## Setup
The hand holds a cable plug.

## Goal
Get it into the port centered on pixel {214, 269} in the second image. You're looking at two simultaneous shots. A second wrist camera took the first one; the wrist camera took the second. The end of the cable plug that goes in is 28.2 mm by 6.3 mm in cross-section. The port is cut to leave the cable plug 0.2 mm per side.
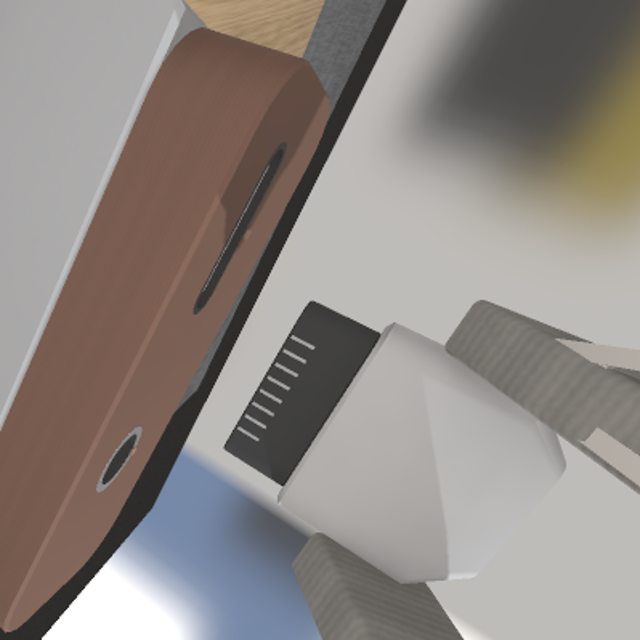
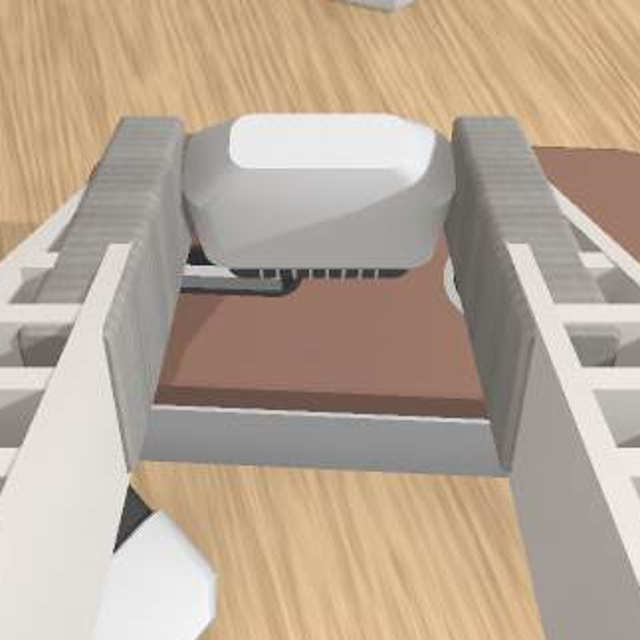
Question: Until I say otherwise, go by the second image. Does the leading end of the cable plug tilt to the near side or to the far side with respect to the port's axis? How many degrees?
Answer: 0°

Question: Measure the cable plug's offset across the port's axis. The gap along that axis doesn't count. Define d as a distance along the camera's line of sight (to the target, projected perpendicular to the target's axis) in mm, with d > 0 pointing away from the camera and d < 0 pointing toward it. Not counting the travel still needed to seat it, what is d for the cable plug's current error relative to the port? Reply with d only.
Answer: -8

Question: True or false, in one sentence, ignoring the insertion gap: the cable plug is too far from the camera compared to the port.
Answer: False, it is not too far from the camera.

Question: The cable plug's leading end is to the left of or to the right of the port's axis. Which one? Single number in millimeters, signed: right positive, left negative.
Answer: 17

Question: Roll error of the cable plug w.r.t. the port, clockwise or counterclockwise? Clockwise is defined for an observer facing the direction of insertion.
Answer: counterclockwise

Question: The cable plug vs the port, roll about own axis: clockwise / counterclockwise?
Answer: counterclockwise

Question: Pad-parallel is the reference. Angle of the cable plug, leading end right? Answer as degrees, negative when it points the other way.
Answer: 0

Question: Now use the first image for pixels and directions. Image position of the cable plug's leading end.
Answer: (265, 377)

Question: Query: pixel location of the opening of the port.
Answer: (238, 232)

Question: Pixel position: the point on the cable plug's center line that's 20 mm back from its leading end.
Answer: (394, 449)

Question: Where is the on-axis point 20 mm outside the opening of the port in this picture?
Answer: (359, 288)

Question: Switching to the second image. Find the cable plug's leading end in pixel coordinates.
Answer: (319, 258)

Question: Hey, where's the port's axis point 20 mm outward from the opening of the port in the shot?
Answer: (198, 221)

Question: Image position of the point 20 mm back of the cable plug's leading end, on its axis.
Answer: (319, 201)

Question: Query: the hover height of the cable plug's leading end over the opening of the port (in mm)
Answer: 15

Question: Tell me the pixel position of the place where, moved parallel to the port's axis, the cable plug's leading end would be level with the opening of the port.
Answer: (319, 292)

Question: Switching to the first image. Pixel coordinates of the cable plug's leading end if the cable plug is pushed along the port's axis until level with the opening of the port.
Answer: (182, 330)
